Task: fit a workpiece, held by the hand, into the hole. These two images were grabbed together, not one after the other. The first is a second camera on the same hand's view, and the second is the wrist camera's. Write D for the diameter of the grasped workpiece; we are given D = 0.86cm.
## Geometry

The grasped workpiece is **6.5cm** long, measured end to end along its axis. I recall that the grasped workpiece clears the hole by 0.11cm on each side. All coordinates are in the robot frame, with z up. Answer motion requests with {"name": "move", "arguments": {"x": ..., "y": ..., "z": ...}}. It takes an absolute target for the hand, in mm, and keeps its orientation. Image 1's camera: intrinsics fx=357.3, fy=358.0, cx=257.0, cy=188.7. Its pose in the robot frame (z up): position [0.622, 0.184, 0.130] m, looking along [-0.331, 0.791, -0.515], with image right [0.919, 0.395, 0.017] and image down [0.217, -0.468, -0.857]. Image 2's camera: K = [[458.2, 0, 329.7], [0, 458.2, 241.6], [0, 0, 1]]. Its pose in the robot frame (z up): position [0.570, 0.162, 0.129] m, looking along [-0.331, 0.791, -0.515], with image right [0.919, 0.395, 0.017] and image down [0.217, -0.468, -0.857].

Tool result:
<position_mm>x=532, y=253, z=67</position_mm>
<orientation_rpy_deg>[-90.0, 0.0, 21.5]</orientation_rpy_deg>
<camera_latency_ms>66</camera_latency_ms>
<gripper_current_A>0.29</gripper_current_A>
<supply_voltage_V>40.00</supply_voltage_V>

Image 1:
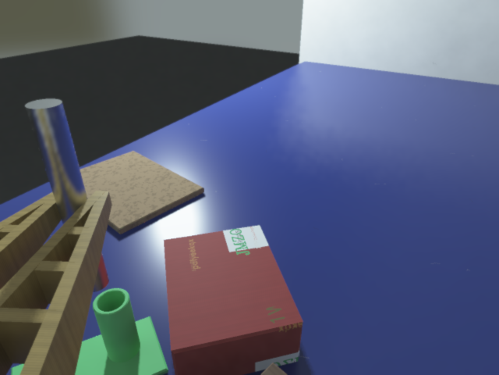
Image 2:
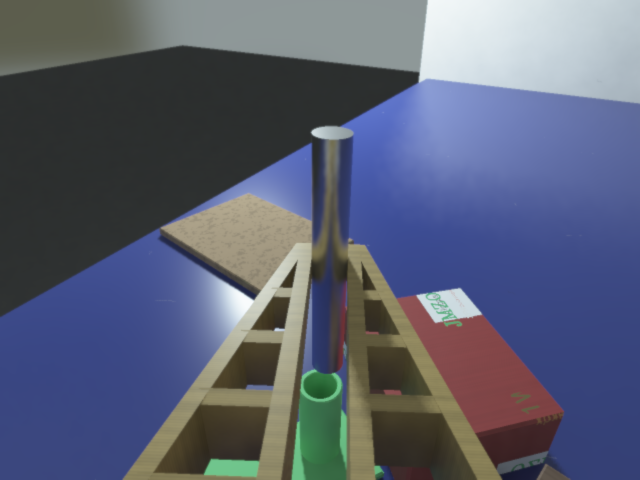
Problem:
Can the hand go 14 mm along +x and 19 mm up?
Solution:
{"name": "move", "arguments": {"x": 546, "y": 253, "z": 86}}
